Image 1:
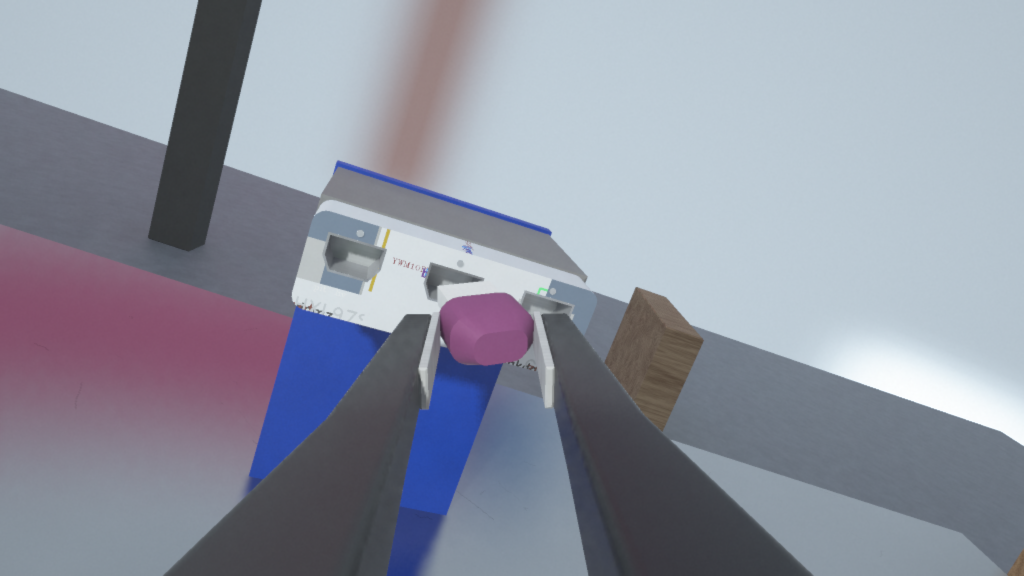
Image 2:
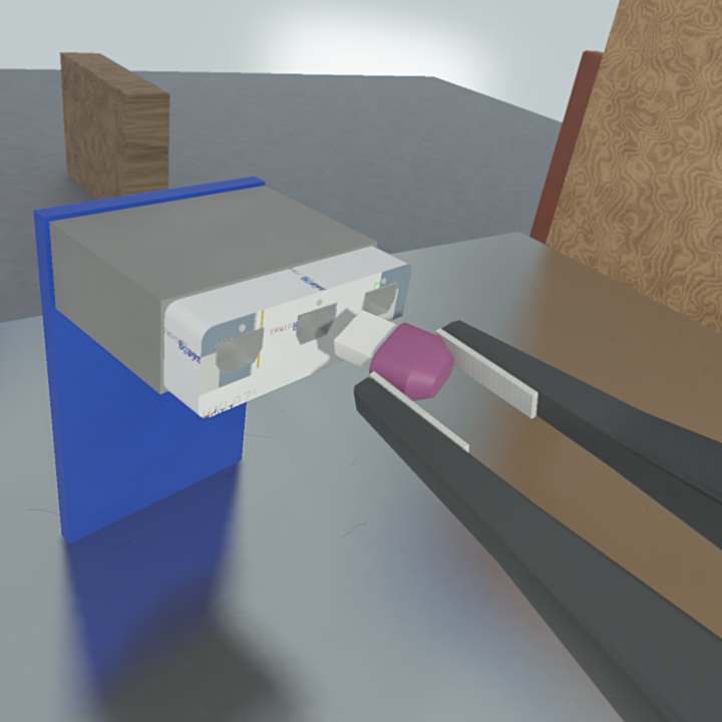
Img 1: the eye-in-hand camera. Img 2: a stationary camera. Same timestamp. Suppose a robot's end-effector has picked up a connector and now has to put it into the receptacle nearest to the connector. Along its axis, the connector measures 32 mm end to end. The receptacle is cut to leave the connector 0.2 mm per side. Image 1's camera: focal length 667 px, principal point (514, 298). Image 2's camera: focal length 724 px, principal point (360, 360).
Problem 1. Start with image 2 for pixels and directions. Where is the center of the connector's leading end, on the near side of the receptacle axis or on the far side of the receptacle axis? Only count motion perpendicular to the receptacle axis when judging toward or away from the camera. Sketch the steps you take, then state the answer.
Image 2: tip at (348, 335), receptacle at (315, 324)
Image 1: tip at (463, 298), receptacle at (451, 287)
Let g be the gap along the axis, d the offset away from image 2's camera, and s the offset downward in image 2
s ≈ -2.1 mm
In image 2 it looks 9.9 mm out along the axis: 0.81 g + 0.59 d = 9.9
In image 1 it looks 3.7 mm out along the axis: 0.31 g + 0.88 d + 0.36 s = 3.7
Solving: g = 11.5 mm, d = 1.0 mm
=> far side

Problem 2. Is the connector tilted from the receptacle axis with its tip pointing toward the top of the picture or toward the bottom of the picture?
down

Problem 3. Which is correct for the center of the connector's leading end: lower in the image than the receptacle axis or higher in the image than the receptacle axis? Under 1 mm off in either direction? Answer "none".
higher

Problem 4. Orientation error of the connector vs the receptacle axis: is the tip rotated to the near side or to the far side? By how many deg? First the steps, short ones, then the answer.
Tip at (348, 335)
30 mm back along its center line: (437, 375)
If it were straight, that would be at (426, 383)
The difference has a component of 7.7 px to the far side
At about 1.61 px/mm, that's 7.7 / 1.61 = 4.8 mm
Its rear end leans asin(4.8 / 30) = 9° that way, so its tip points to the near side
=> 9° to the near side

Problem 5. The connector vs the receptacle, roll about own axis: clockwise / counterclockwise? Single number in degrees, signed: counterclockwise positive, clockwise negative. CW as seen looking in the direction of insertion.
+19

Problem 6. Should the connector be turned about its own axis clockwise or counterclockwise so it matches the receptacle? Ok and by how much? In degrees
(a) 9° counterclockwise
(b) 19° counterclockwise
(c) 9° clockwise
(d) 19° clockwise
d
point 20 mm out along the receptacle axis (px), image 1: (457, 310)
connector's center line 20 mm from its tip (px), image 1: (486, 327)
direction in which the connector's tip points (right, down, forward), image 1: [-0.34, -0.36, 0.87]
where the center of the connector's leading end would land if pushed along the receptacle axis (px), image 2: (321, 319)
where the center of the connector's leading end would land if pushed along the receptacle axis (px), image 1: (460, 286)

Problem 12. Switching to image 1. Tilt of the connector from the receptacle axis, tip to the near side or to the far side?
near side

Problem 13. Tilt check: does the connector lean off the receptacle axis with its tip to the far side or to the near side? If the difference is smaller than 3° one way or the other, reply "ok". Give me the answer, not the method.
near side
